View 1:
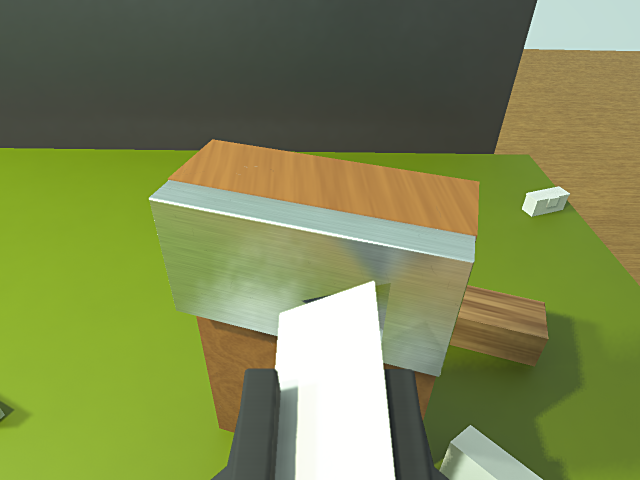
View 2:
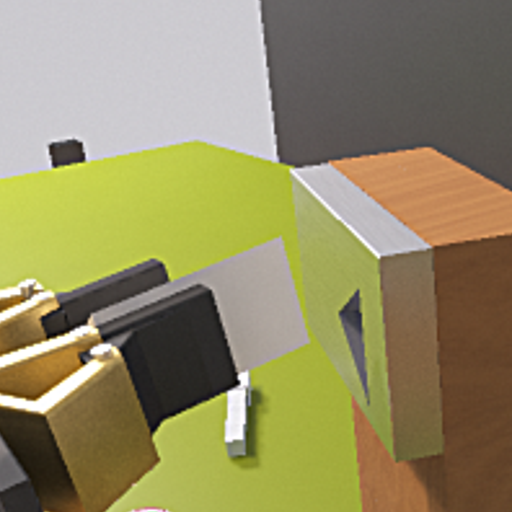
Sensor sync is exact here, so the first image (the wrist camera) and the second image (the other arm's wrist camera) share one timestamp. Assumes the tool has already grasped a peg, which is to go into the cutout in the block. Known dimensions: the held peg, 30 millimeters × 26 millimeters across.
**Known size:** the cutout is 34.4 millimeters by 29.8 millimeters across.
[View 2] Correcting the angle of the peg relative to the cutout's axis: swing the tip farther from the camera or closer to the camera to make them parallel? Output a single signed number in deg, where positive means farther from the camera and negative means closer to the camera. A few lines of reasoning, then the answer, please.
If it were straight, the peg would be seen about 82° from end-on
It's seen about 69° from end-on
Its tail end leans 82 - 69 = 13° closer to the camera, so its tip points farther from the camera
So: -13
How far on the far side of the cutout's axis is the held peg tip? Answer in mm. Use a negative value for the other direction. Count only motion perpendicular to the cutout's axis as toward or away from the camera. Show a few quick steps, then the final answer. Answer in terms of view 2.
View 2: tip at [280, 283], cutout at [355, 336]
View 1: tip at [339, 313], cutout at [356, 313]
Let g be the gap along the axis, d the offset away from view 2's camera, and s the offset downward in view 2
s ≈ -17.2 mm
In view 2 it looks 16.9 mm out along the axis: 0.98 g + 0.2 d + 0.01 s = 16.9
In view 1 it looks -4.5 mm across the axis (right is positive): -0.88 d + 0.47 s = -4.5
Solving: g = 18.3 mm, d = -4.1 mm
So: -4.1
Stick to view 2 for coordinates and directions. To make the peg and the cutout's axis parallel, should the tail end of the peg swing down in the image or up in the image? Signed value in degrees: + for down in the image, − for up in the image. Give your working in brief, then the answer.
Tip at [280, 283]
10 mm back along its center line: [247, 297]
If it were straight, that would be at [243, 289]
The difference has a component of 8.9 px down in the image
At about 3.86 px/mm, that's 8.9 / 3.86 = 2.3 mm
Its tail end leans asin(2.3 / 10) = 13° that way, so its tip points up in the image
So: -13
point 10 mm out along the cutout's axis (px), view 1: [349, 335]
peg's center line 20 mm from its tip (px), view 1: [341, 377]
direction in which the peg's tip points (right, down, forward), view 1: [0.00, -0.71, 0.70]
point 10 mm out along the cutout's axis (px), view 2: [319, 342]
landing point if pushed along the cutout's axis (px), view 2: [347, 272]
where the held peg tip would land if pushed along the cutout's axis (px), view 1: [354, 273]
